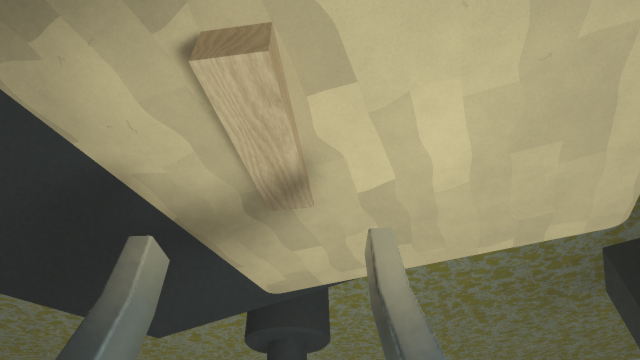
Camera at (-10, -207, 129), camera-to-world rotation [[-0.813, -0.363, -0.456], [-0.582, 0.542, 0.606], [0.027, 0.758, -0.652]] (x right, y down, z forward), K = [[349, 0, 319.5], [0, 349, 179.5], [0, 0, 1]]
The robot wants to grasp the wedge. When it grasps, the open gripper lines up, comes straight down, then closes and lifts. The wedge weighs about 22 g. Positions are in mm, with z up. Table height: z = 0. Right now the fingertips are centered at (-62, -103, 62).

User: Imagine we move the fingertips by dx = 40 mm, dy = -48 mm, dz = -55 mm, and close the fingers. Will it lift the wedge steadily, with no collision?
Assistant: No.
